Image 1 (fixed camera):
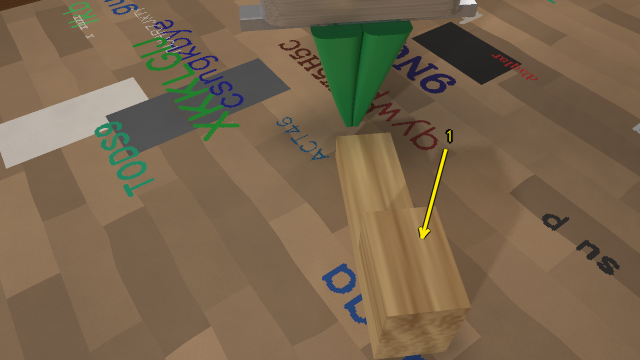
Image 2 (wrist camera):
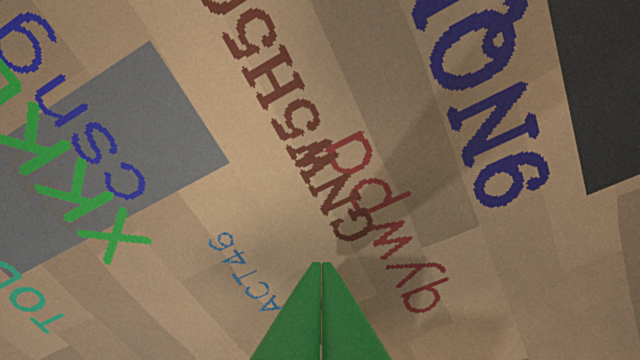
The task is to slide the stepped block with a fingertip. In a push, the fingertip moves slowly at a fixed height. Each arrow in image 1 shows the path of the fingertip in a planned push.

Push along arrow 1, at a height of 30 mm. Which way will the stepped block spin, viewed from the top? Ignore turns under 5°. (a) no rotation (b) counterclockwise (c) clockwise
c
